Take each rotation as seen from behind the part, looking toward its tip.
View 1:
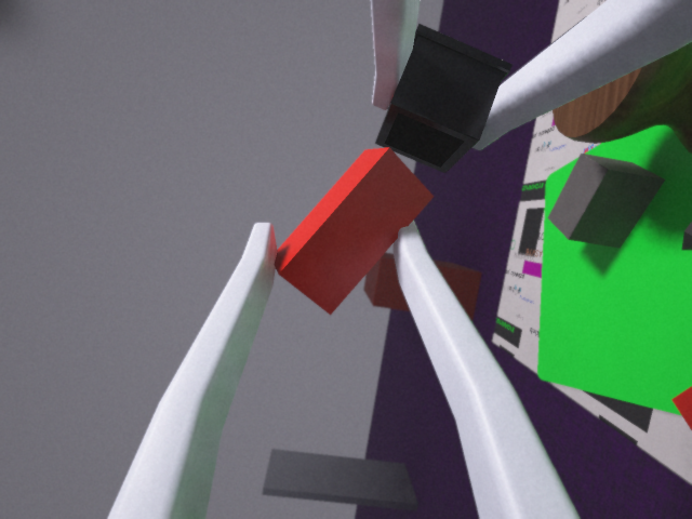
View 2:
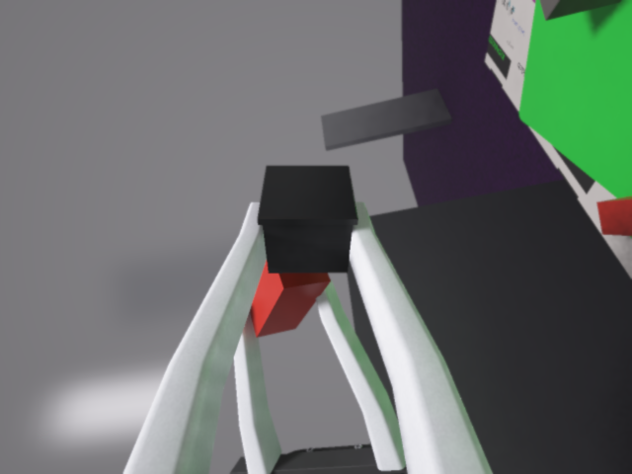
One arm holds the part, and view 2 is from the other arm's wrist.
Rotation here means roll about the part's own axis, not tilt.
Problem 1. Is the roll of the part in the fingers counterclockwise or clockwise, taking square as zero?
clockwise
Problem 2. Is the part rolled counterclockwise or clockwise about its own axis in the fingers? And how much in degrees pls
clockwise, 21 degrees
